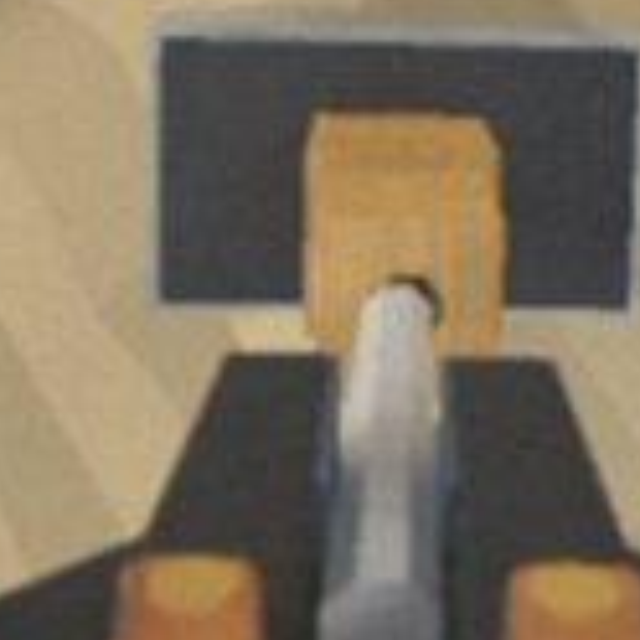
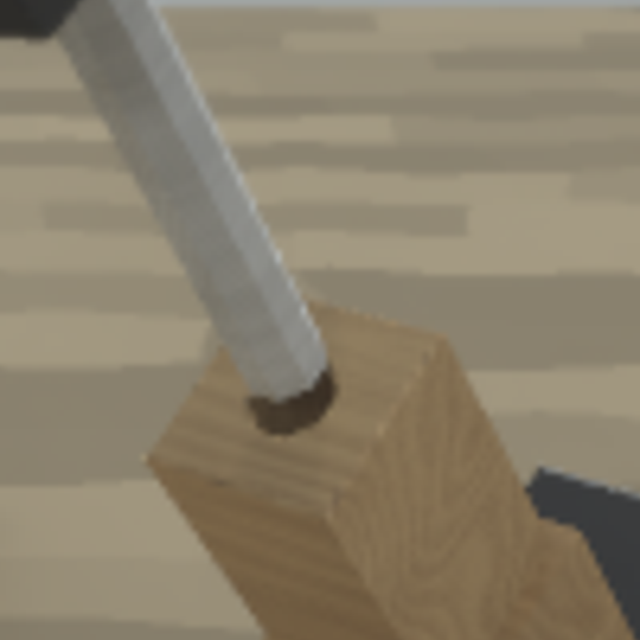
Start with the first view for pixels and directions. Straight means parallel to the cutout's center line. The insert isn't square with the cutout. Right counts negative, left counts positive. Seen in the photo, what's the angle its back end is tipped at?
2°
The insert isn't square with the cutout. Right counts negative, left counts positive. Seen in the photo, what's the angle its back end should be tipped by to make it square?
-2°
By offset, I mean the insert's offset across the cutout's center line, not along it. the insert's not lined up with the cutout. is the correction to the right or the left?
to the right
